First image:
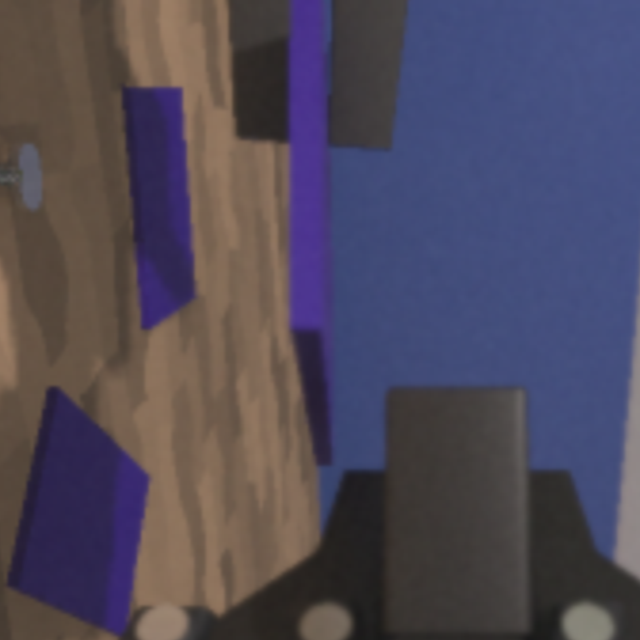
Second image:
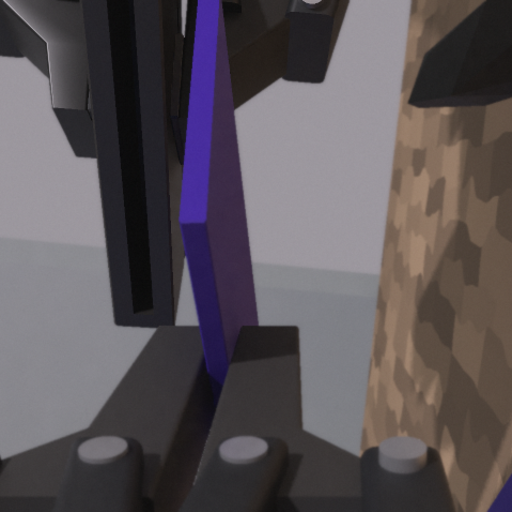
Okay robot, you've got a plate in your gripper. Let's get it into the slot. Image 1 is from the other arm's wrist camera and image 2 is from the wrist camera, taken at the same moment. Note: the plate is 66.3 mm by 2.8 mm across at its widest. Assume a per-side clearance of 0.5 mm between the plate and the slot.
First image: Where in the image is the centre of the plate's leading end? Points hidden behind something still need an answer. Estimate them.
(317,416)
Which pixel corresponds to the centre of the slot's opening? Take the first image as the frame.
(456,443)
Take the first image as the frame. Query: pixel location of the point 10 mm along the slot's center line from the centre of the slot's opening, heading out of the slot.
(456,360)
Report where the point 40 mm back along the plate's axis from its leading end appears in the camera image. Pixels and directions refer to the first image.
(316,114)
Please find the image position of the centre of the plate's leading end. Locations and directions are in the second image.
(234,183)
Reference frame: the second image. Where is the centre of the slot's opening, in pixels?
(132,162)
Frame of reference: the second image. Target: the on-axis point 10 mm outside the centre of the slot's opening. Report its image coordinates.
(123,200)
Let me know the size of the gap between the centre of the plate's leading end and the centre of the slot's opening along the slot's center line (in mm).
3 mm
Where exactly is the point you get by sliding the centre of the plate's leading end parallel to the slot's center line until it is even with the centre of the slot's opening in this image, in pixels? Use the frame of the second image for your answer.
(235,171)
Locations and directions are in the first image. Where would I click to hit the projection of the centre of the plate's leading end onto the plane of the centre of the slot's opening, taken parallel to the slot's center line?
(317,444)
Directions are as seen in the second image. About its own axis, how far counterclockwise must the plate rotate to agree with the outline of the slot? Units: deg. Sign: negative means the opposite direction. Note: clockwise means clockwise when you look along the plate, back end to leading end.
-6
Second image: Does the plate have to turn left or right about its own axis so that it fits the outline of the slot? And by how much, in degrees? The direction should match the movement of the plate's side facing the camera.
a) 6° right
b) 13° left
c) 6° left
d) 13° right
a
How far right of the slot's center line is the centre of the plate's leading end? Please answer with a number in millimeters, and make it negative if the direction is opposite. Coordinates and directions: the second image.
16
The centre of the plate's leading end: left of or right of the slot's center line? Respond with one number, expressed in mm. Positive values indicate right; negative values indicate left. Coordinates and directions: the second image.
16
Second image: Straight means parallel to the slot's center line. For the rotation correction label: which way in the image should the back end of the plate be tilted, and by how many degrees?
Left, 3°
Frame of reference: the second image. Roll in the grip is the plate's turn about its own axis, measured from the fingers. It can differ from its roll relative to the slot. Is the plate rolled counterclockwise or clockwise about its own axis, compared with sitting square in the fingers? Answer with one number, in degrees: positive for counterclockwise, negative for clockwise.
0
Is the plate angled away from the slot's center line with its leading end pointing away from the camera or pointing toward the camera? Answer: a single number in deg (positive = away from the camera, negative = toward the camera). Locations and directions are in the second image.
-4
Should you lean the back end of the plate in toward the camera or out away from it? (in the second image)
toward
